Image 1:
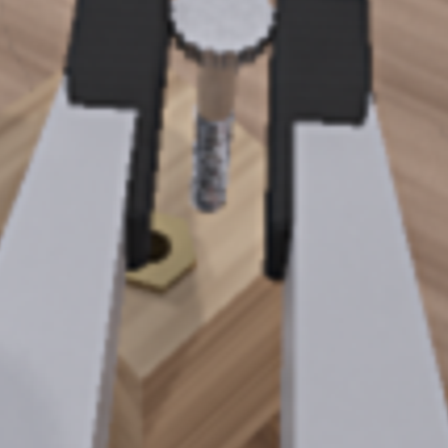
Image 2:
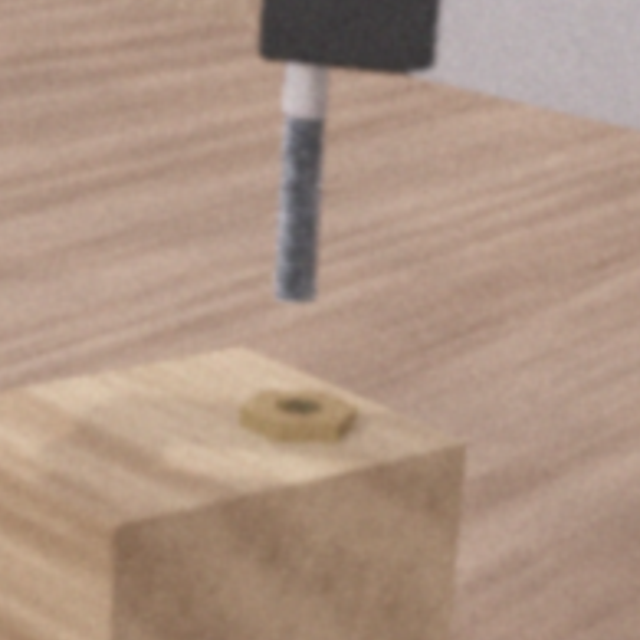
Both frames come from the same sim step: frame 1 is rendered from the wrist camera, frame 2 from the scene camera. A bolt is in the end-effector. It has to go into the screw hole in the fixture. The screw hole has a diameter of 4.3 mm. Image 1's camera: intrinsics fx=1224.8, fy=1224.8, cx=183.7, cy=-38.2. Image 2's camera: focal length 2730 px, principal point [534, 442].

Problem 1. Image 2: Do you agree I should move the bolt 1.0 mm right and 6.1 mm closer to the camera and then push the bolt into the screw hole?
Yes. It's already straight, so go ahead.
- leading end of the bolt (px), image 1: [208, 199]
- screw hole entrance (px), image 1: [153, 246]
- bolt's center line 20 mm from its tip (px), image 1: [216, 87]
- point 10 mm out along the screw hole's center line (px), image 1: [153, 198]
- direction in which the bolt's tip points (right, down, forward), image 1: [-0.03, 0.70, 0.72]
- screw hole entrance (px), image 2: [299, 406]
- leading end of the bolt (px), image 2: [295, 298]
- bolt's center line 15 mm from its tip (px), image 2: [304, 133]
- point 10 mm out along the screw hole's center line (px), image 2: [306, 297]
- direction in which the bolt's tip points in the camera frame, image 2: [-0.08, 0.94, 0.32]
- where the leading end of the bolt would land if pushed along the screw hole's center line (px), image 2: [289, 384]
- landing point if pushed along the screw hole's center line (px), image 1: [205, 237]
